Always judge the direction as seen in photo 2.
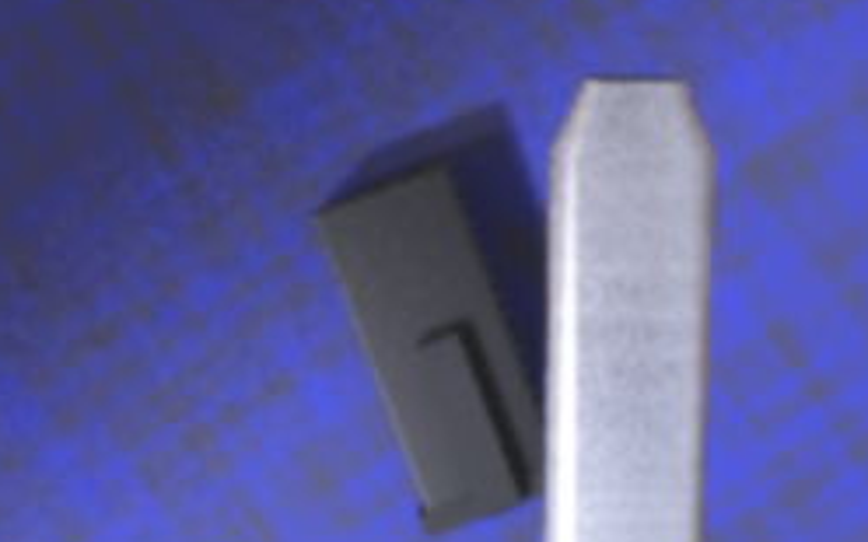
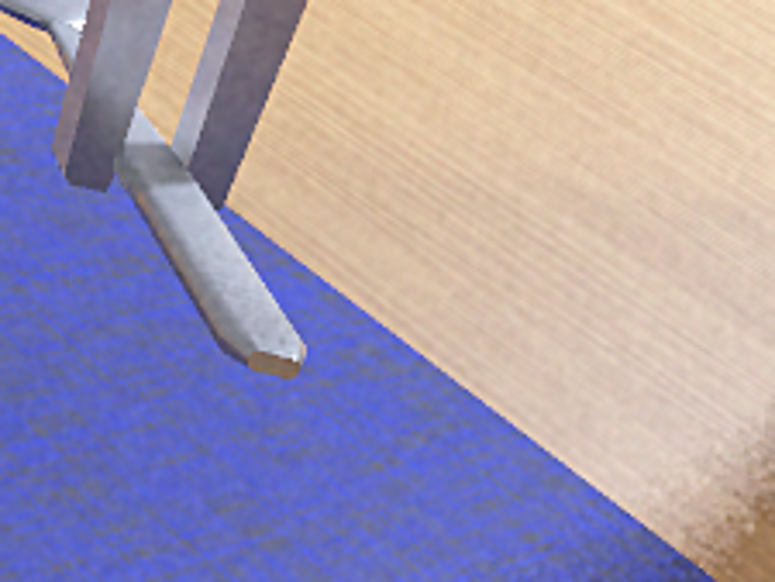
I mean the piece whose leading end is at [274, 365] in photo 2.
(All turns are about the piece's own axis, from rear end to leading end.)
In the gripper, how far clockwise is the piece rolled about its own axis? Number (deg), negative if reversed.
3
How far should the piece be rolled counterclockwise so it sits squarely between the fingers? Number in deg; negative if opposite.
3
